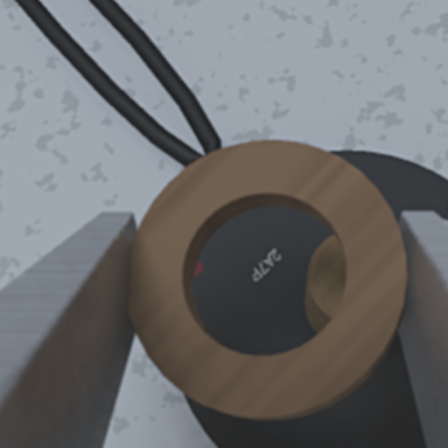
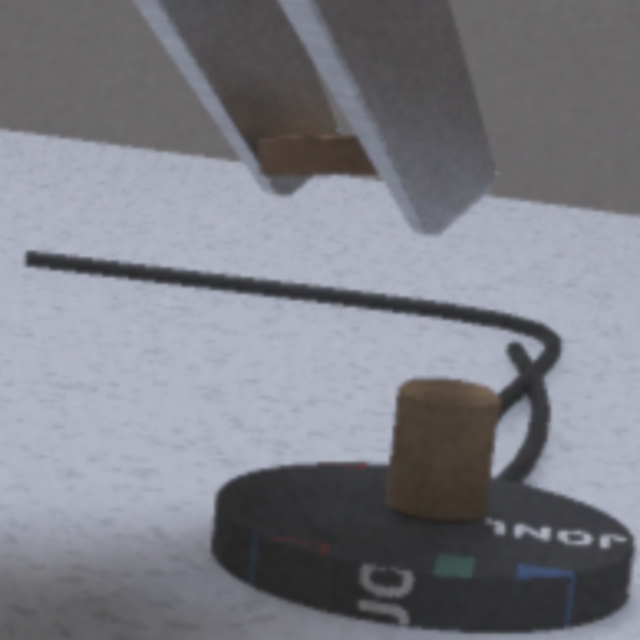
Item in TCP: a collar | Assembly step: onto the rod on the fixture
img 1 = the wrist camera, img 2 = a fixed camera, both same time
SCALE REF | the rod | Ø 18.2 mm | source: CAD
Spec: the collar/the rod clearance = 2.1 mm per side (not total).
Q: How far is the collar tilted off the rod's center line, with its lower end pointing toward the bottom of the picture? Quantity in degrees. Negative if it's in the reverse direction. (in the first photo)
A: -3

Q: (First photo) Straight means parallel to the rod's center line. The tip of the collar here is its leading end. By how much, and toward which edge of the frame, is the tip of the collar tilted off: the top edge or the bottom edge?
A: 3° toward the top edge

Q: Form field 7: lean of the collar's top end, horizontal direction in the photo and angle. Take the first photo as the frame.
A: Left, 9°

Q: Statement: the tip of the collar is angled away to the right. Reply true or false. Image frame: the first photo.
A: true

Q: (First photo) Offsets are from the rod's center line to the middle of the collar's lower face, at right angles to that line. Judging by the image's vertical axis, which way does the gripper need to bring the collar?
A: Up
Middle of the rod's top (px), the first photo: (358, 274)
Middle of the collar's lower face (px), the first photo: (270, 282)
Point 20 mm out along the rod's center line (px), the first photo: (368, 241)
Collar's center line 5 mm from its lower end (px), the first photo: (264, 274)
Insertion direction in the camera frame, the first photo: [0.00, 0.32, 0.95]
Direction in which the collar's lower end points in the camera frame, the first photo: [0.15, 0.27, 0.95]
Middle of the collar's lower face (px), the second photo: (368, 171)
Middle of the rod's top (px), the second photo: (449, 387)
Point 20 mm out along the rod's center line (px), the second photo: (462, 275)
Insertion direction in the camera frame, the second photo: [-0.10, 0.97, 0.22]
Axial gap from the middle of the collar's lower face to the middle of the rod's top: 35.6 mm
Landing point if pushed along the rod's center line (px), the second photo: (346, 370)
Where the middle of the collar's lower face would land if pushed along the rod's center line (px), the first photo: (272, 334)
